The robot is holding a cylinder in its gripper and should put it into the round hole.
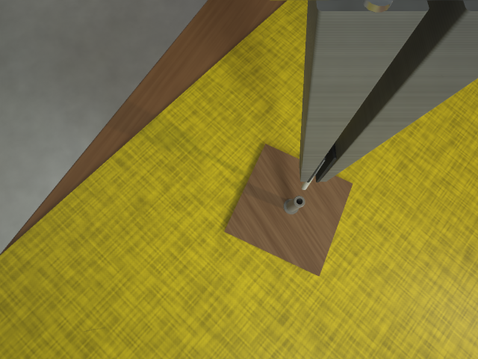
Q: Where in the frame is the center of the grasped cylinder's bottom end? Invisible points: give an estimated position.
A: (303, 187)

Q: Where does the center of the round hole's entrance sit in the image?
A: (299, 201)

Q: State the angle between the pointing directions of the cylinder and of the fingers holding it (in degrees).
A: 0°

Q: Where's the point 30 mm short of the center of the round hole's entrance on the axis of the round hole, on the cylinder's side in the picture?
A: (312, 193)

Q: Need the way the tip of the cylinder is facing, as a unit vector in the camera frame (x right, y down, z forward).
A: [0.01, 0.33, 0.94]

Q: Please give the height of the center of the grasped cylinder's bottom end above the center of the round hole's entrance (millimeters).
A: 0 mm

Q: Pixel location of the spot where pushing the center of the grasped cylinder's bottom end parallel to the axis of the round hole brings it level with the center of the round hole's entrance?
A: (303, 187)

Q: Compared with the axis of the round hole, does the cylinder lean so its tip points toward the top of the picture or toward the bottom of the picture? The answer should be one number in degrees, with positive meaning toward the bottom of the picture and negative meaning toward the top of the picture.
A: 5

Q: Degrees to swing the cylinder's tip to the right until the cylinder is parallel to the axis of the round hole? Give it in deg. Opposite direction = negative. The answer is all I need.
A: -4

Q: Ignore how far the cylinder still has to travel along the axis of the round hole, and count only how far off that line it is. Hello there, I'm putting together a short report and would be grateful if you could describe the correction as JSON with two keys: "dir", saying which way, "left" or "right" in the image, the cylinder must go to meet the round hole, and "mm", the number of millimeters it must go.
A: {"dir": "left", "mm": 4}

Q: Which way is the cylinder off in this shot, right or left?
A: It's off to the right.

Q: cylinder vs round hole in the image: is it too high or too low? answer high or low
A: high

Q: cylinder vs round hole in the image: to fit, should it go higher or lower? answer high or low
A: low

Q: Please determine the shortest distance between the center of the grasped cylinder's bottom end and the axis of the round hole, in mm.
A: 11 mm
